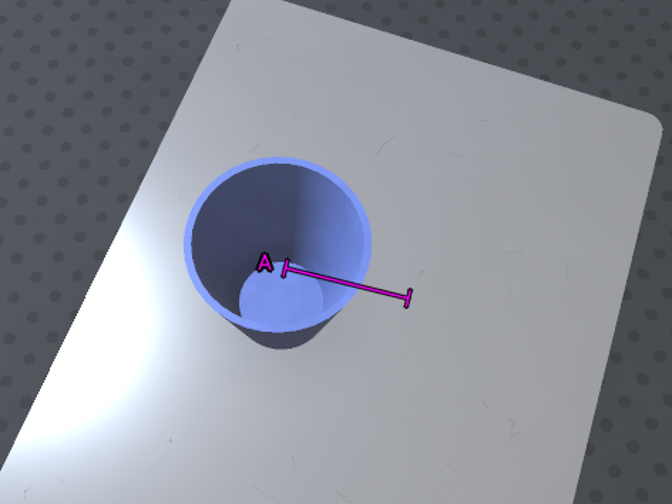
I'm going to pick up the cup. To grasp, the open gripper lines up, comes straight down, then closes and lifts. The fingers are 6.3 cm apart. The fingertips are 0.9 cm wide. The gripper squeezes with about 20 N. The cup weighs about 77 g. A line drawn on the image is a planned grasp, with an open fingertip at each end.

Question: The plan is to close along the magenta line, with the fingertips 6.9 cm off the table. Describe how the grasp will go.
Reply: It's held firmly, and lifts cleanly.
